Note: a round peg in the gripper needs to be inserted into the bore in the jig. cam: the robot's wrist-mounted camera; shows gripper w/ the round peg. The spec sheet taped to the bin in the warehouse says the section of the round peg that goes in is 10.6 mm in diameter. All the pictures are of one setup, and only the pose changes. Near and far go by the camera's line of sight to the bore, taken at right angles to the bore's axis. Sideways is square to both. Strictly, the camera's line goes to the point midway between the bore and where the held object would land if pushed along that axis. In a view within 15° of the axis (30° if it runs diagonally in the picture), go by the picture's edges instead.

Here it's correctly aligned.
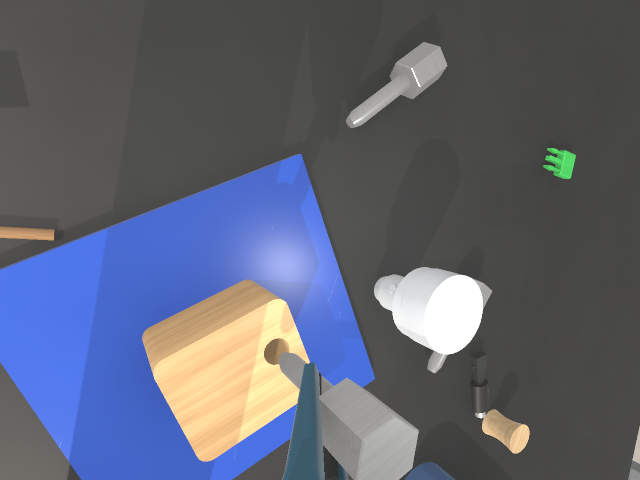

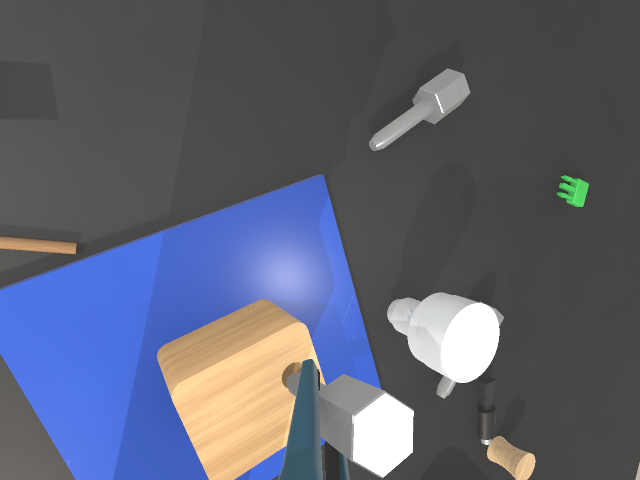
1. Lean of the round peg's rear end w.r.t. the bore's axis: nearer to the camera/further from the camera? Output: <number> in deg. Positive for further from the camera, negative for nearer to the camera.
-12.8
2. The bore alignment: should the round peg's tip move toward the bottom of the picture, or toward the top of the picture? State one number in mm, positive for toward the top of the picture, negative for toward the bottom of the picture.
2
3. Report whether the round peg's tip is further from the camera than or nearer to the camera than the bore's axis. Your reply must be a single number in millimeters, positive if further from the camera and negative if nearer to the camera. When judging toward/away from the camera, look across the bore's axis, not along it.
0
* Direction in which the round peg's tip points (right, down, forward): [-0.42, 0.09, 0.90]

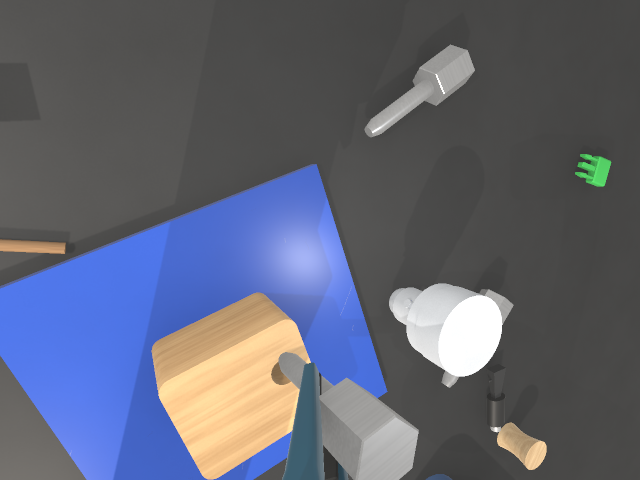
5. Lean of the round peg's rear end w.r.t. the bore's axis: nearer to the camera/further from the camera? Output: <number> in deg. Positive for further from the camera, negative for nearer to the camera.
-0.1
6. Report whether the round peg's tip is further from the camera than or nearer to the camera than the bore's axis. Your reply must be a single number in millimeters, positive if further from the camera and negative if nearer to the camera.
-8
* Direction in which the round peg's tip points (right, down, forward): [-0.49, -0.14, 0.86]

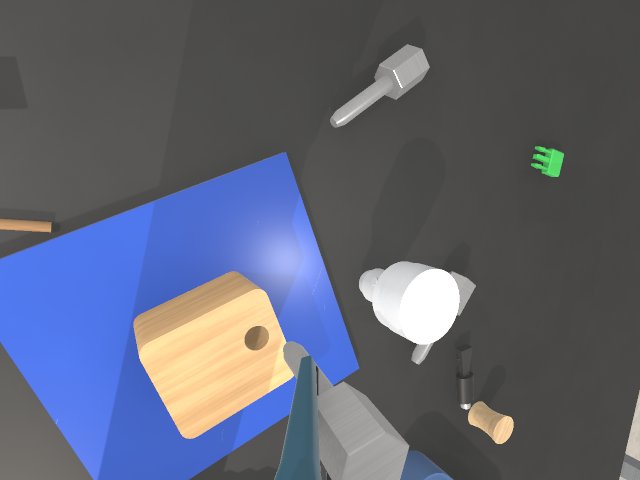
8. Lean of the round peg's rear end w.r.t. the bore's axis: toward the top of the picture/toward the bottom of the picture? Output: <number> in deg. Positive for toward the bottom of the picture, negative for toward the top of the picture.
5.6
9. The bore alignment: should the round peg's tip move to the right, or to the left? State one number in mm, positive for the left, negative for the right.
7
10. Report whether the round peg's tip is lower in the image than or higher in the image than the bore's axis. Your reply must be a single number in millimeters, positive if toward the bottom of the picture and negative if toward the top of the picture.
-4
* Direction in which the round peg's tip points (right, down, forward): [-0.40, -0.26, 0.88]

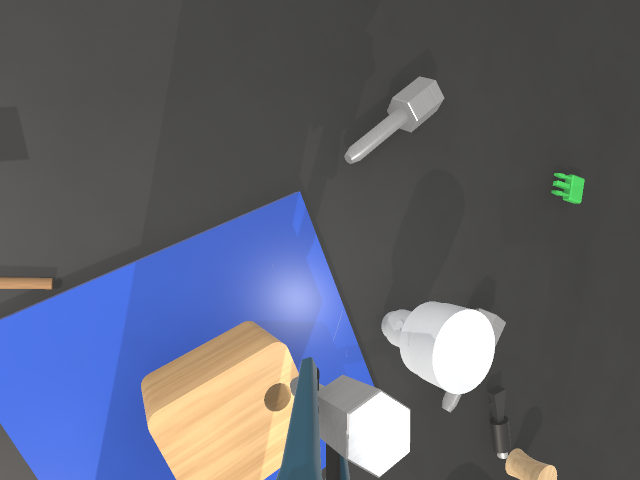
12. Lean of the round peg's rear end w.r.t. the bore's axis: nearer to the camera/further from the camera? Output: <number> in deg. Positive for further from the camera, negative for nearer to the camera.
-10.7
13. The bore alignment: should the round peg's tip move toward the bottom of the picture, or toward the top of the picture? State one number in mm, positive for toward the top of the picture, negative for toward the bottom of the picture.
-10
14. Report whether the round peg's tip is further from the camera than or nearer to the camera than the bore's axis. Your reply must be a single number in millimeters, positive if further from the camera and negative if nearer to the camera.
3
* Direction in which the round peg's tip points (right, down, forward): [-0.38, 0.11, 0.92]

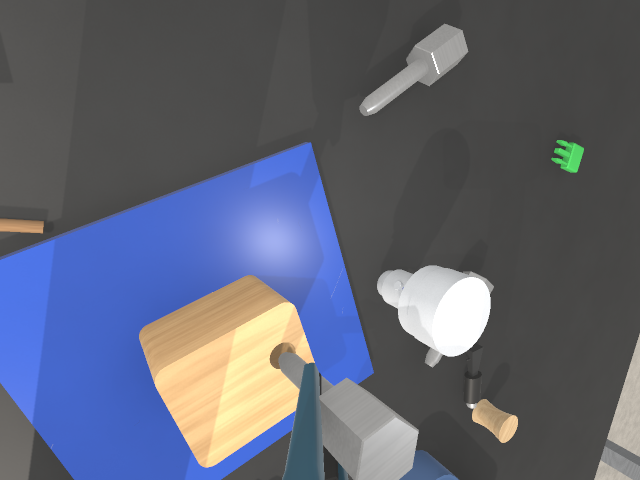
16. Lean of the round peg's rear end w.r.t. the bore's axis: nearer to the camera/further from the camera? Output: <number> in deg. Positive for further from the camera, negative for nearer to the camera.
-5.0
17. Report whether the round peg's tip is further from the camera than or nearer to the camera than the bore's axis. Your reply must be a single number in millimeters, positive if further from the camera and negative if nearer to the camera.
2
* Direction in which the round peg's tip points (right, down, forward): [-0.49, -0.14, 0.86]

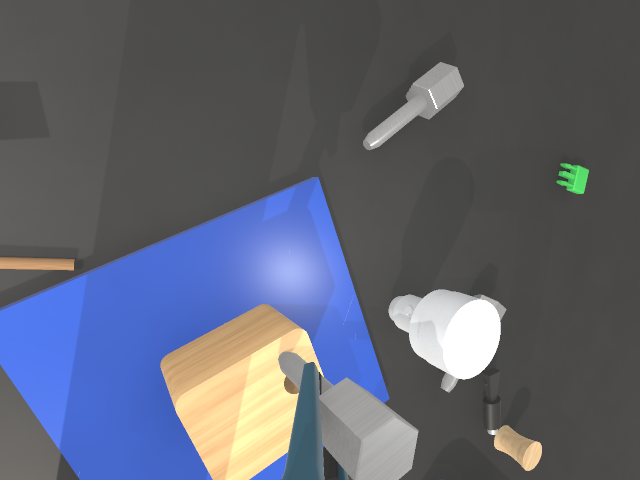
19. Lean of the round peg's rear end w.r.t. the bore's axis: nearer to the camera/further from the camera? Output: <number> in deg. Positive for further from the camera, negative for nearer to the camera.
0.3
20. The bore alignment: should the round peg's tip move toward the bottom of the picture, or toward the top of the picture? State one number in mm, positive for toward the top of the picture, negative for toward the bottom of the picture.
-4
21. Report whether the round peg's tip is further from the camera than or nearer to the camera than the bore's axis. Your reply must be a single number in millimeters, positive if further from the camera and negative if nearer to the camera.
-15
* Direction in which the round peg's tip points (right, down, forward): [-0.48, -0.15, 0.86]
